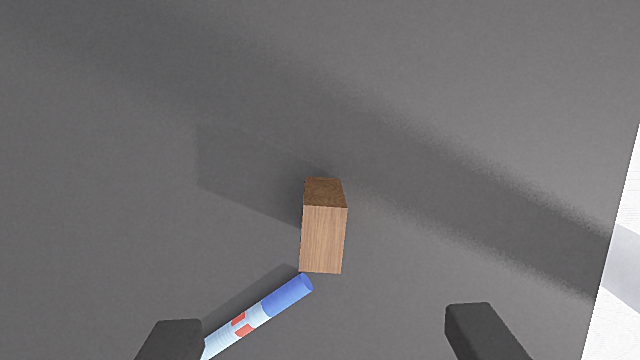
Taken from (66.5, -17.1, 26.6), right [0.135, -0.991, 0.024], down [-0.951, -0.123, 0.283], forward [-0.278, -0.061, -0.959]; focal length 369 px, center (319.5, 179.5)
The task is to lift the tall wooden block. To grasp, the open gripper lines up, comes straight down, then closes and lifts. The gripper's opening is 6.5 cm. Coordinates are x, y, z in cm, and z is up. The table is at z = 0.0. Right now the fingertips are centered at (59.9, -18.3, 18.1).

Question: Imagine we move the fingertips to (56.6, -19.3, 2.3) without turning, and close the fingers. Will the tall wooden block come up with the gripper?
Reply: Yes.

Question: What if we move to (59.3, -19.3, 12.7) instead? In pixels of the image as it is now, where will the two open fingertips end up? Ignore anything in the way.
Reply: (262, 258) and (417, 249)

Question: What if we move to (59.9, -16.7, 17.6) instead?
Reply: (153, 314) and (383, 301)

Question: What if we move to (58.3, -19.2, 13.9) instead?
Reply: (255, 296) and (419, 287)

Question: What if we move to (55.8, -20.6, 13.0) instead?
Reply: (285, 338) and (432, 329)

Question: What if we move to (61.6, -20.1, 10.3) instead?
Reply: (293, 191) and (432, 183)

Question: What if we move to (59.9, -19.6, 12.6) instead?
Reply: (273, 244) and (428, 236)

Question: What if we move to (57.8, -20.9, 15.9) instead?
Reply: (295, 348) and (481, 337)
